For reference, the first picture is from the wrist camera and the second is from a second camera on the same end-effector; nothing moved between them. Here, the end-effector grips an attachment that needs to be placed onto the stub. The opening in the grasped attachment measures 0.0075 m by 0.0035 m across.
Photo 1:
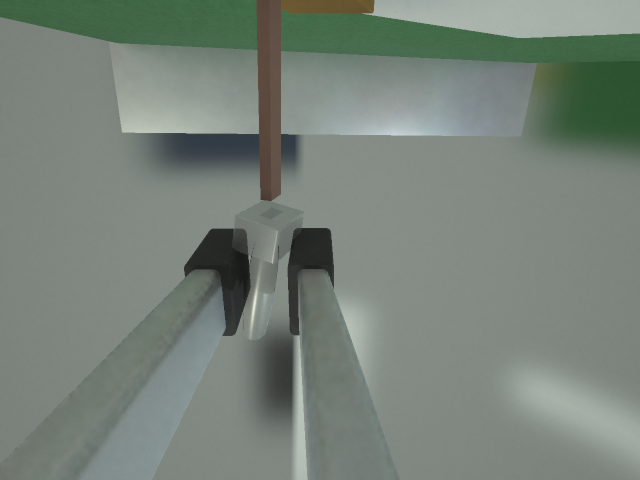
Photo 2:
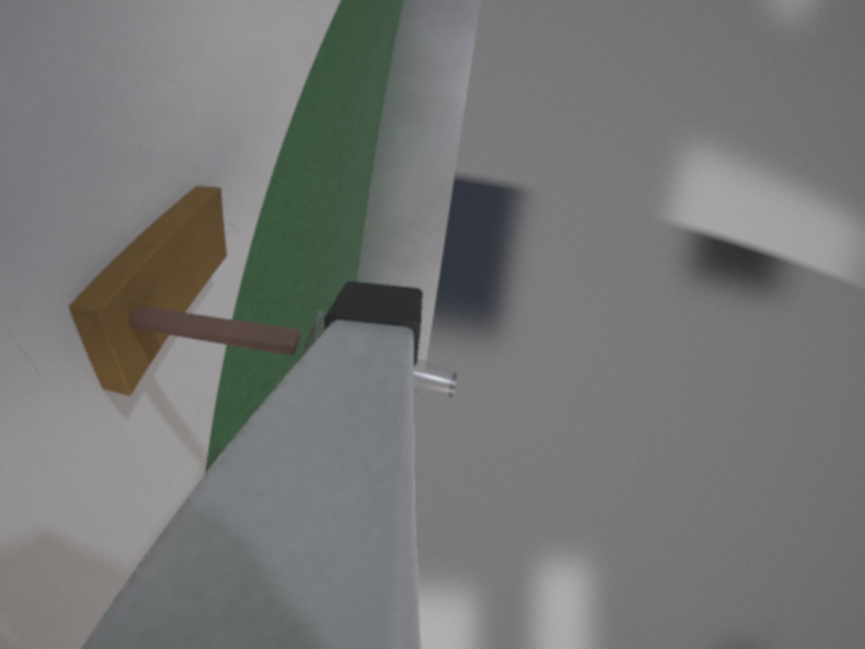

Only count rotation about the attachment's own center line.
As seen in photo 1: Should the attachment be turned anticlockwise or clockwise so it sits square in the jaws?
Anticlockwise
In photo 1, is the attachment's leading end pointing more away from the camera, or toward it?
Toward
